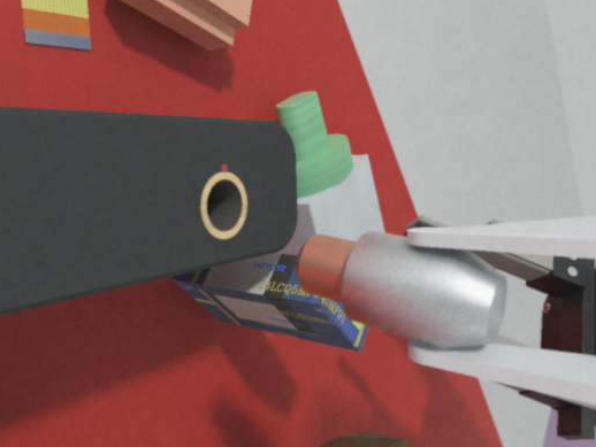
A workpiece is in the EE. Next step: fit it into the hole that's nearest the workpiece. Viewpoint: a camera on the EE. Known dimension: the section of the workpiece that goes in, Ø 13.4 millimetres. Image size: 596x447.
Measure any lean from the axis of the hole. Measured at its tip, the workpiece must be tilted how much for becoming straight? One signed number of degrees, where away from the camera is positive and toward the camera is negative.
+4°
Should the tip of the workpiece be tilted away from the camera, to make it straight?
Yes
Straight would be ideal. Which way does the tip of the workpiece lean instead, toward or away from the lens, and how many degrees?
Toward the lens, 4°
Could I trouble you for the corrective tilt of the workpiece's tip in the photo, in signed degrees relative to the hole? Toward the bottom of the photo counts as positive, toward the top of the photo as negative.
+7°
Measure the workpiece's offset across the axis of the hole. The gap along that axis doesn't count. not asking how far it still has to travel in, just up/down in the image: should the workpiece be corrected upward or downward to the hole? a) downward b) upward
b
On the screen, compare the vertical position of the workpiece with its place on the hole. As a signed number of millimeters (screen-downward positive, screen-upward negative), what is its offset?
+12.1 mm
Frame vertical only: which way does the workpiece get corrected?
Toward the top
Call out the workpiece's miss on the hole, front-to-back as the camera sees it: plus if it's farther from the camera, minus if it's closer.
-2.0 mm
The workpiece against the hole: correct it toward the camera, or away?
away
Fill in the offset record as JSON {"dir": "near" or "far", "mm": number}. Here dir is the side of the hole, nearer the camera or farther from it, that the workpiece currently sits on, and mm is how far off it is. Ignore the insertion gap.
{"dir": "near", "mm": 2.0}
